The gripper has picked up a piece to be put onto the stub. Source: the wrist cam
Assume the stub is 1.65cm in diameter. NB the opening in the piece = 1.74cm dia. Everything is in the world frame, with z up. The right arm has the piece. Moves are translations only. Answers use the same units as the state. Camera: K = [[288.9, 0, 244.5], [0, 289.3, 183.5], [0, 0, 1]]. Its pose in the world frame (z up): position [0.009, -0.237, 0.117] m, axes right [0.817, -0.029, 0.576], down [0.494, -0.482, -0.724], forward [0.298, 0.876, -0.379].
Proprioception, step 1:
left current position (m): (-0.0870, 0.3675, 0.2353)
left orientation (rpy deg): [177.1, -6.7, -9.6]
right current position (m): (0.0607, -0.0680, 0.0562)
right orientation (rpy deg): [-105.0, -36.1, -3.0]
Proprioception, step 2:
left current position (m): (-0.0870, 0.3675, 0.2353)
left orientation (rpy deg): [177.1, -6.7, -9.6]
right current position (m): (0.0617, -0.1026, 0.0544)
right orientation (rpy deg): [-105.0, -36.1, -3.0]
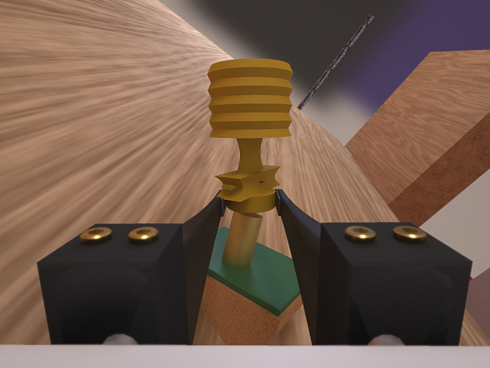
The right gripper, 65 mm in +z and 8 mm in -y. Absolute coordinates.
(0.0617, -0.1106, 0.1194)
